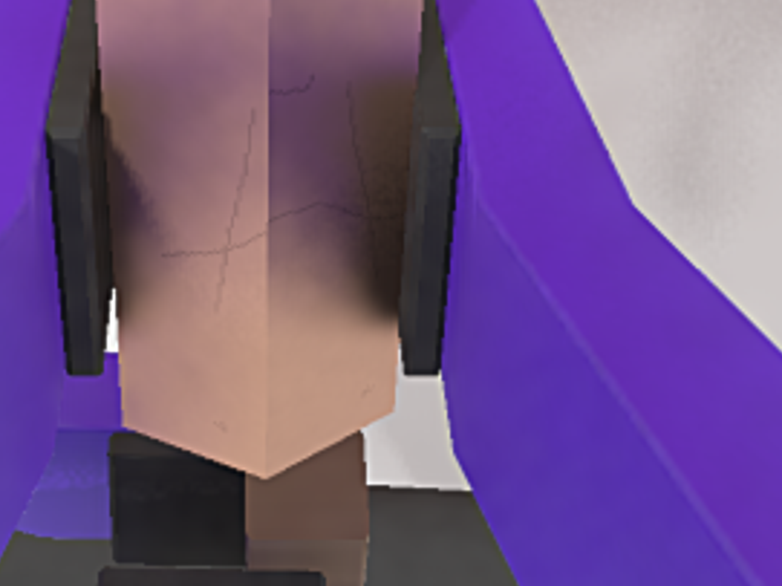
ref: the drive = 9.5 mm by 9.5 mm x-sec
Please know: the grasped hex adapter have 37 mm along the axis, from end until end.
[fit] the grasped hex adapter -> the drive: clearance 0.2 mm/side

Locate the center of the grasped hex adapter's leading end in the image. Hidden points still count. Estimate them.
[253, 367]
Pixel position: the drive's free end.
[306, 483]
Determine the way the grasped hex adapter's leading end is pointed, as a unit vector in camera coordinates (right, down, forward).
[0.00, 0.85, 0.53]
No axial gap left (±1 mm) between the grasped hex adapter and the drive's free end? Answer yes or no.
no
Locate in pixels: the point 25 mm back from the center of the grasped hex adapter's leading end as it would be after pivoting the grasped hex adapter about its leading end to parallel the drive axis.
[252, 135]
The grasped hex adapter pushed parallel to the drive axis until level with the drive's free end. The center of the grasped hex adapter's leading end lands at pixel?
[253, 468]
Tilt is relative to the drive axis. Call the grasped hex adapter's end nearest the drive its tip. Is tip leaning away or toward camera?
toward
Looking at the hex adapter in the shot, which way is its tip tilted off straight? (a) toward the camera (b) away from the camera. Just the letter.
a
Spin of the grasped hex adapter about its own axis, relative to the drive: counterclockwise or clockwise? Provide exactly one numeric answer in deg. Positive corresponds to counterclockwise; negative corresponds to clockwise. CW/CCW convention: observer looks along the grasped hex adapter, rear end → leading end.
-25.7
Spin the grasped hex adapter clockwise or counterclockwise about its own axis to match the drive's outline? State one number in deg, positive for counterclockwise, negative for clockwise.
25.7
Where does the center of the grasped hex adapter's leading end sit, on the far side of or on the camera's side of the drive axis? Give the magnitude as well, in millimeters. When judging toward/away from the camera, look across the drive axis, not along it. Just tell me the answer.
far side, 1.1 mm
